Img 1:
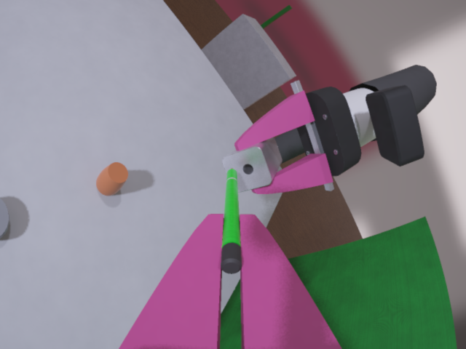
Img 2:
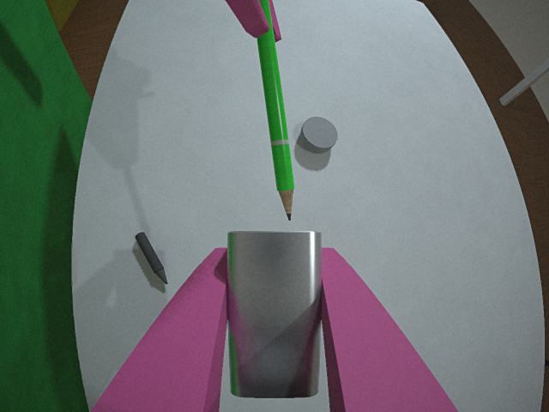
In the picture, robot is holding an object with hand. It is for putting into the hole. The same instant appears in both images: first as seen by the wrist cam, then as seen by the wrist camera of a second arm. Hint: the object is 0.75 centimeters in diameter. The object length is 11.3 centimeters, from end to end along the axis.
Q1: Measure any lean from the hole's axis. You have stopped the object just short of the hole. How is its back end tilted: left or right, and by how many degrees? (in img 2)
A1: Left, 7°

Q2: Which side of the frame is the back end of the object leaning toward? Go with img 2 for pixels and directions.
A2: Left

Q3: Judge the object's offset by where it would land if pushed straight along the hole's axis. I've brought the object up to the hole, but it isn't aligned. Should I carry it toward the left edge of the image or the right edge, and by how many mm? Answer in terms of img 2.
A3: The left edge, 5 mm

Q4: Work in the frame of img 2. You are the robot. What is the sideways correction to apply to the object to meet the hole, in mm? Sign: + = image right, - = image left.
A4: -5 mm

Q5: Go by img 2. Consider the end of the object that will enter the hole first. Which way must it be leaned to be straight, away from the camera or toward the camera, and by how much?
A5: Toward the camera, 18°

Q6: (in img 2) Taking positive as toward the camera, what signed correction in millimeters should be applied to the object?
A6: +10 mm

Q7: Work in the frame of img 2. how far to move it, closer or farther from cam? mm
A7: closer, 10 mm
